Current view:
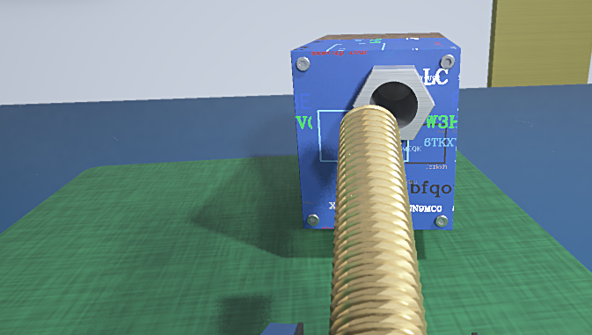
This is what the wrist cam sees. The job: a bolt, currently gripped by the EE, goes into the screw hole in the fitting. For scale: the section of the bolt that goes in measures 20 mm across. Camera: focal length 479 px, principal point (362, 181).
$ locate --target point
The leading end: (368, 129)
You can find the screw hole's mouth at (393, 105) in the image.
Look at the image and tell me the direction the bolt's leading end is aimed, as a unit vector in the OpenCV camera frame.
[-0.01, -0.61, 0.79]
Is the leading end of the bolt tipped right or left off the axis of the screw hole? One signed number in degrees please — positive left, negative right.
+5
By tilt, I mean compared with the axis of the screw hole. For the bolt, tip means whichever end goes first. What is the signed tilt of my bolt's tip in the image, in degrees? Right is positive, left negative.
-5°
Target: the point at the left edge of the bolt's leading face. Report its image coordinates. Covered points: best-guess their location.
(341, 130)
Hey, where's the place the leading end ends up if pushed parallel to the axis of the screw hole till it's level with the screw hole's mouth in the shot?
(375, 103)
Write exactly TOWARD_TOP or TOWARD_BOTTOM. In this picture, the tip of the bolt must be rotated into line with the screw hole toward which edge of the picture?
TOWARD_BOTTOM
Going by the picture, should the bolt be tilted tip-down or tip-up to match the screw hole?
tip-down
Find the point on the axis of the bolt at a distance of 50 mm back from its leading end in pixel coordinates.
(373, 236)
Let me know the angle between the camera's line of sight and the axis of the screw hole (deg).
11°
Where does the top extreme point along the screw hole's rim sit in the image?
(394, 81)
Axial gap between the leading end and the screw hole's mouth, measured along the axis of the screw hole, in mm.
Unclear when looking along the axis: about 34 to 55 mm. A look from the side would help.
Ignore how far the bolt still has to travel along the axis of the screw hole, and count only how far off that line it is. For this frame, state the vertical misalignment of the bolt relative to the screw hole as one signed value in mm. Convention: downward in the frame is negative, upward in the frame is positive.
+1 mm
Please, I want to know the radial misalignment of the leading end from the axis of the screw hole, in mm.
8 mm
